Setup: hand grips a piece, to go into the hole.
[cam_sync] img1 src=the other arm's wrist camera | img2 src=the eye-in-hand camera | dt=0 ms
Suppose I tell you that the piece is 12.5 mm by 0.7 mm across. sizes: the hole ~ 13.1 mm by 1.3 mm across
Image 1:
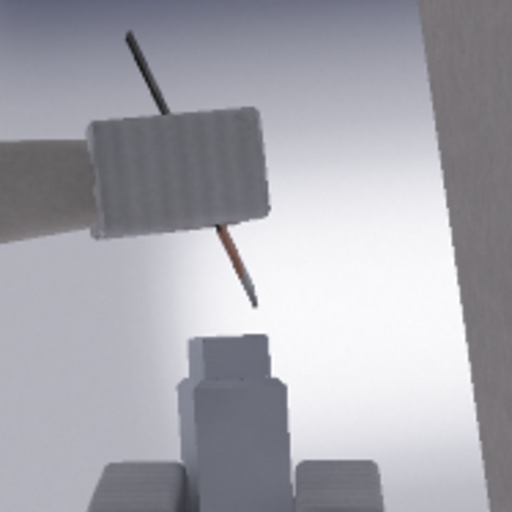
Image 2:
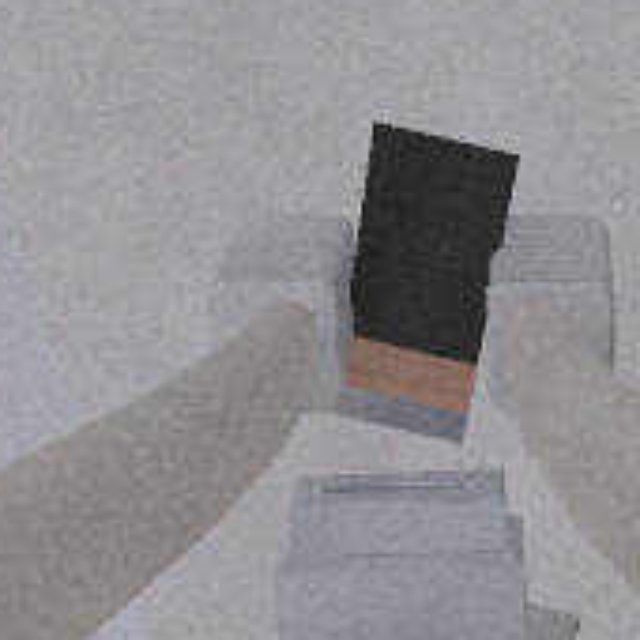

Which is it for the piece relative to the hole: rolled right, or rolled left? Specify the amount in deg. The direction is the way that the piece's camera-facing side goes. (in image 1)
8° left

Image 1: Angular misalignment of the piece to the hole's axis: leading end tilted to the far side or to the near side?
far side

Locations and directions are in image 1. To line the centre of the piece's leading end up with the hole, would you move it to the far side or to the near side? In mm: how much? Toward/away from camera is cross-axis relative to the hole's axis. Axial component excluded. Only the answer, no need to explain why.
0.4 mm to the near side

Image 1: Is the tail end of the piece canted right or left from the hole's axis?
left

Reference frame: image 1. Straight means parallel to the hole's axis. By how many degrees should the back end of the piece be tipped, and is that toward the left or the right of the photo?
22°, toward the right.

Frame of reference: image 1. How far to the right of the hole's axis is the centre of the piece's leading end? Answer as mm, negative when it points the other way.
3.6

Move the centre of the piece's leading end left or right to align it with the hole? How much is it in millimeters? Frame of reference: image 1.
3.6 mm left

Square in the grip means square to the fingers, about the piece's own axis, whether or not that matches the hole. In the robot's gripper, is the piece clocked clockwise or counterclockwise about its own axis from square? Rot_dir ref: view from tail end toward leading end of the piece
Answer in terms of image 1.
clockwise
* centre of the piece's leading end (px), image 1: (253, 296)
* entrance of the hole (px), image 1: (226, 335)
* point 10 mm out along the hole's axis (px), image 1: (221, 252)
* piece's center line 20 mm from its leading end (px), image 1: (181, 145)
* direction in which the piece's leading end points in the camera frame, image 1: [0.41, 0.85, 0.33]
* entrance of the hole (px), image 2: (397, 486)
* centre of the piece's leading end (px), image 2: (397, 426)
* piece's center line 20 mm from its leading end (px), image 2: (425, 264)
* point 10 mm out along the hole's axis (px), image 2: (391, 384)
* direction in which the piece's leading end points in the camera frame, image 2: [-0.17, 0.76, 0.63]
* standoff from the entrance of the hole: 4.6 mm
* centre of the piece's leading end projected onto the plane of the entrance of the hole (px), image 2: (400, 471)
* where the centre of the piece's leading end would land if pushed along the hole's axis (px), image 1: (255, 334)

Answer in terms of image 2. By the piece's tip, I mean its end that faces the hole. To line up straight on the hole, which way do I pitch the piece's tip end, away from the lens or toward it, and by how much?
Toward the lens, 25°

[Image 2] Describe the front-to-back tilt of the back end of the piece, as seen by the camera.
Leaning toward the camera
